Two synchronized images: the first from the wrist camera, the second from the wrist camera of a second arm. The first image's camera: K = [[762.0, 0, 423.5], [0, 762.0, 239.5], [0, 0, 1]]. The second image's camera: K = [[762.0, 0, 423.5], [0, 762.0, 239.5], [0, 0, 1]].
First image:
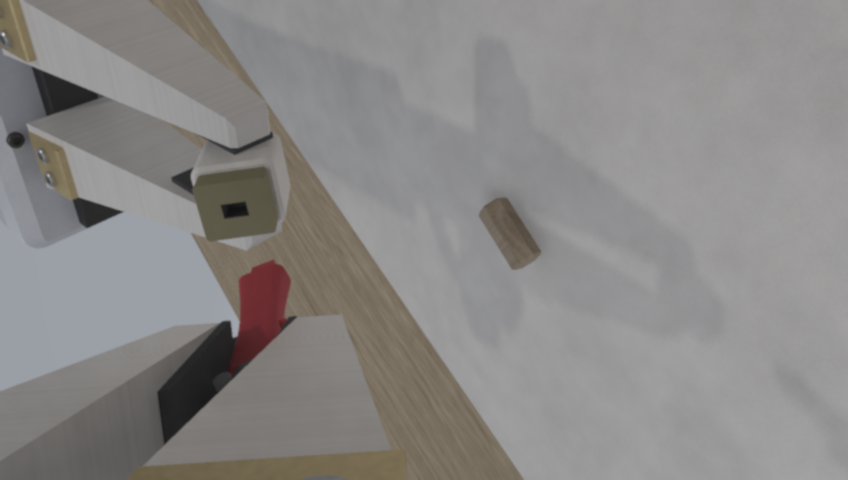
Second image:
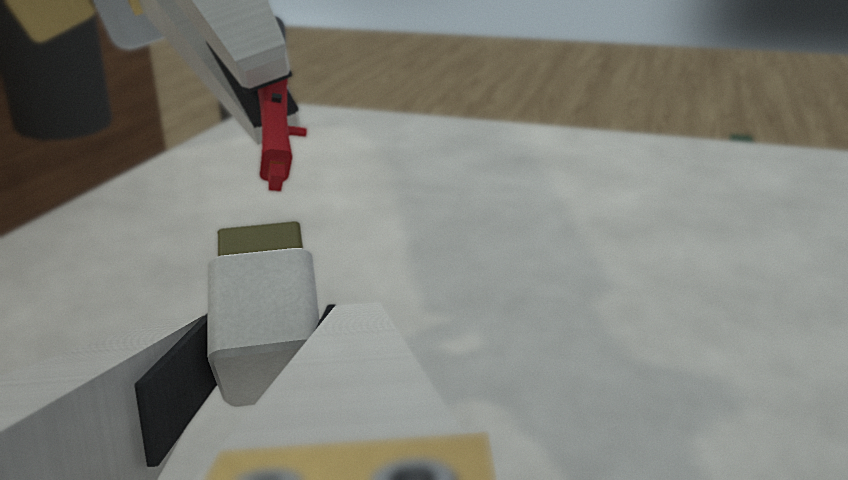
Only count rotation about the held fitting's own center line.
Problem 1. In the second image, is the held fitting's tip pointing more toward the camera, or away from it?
Toward

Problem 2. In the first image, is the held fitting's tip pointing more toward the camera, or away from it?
Away

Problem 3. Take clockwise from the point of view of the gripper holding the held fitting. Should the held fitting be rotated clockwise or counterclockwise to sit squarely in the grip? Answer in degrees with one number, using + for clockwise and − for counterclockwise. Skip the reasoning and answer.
+16

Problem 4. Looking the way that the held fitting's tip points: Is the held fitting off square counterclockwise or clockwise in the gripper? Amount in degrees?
16° counterclockwise

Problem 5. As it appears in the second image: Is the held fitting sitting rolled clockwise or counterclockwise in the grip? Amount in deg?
16° clockwise
